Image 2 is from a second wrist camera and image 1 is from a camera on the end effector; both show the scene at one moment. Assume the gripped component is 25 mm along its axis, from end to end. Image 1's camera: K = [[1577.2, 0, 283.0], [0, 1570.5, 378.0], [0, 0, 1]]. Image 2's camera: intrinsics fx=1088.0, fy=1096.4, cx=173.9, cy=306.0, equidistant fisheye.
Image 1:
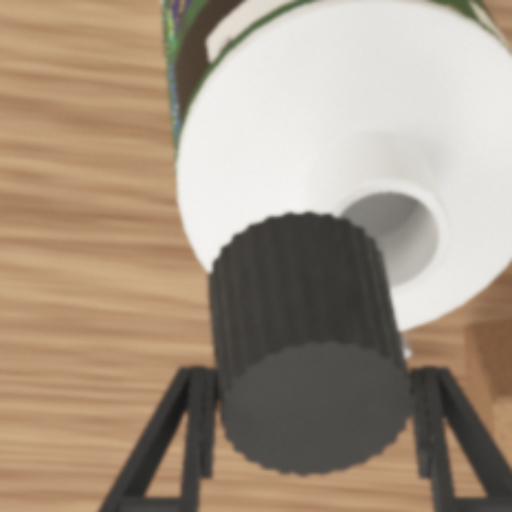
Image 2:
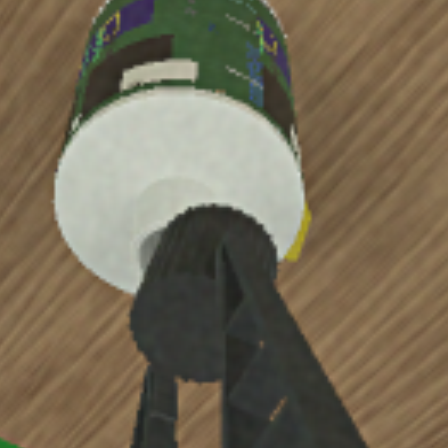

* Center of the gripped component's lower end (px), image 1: [296, 279]
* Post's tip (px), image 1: [384, 241]
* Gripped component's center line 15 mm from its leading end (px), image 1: [308, 356]
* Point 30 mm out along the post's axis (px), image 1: [419, 351]
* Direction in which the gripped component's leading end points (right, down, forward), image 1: [-0.10, -0.71, 0.70]
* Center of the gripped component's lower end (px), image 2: [218, 257]
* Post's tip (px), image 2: [175, 257]
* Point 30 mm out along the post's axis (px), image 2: [170, 350]
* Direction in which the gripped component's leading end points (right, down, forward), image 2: [0.21, -0.56, 0.80]
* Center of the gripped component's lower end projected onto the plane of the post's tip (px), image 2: [218, 213]
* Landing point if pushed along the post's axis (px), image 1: [285, 227]
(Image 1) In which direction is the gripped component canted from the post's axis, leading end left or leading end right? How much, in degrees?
2.7 deg right
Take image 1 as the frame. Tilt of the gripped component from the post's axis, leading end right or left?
Right
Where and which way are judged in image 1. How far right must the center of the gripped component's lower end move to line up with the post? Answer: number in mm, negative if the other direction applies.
+13.3
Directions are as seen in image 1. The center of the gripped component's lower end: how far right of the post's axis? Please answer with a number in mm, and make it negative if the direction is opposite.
-13.3
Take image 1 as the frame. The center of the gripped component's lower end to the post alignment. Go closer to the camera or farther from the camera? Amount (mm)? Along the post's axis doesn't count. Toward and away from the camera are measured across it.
6.5 mm farther
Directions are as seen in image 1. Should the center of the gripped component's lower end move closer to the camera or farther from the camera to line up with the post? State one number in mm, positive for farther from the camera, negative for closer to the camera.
+6.5
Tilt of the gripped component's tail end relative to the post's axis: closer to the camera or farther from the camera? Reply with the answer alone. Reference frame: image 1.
Farther
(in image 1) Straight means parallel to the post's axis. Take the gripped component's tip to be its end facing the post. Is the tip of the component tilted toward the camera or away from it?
toward
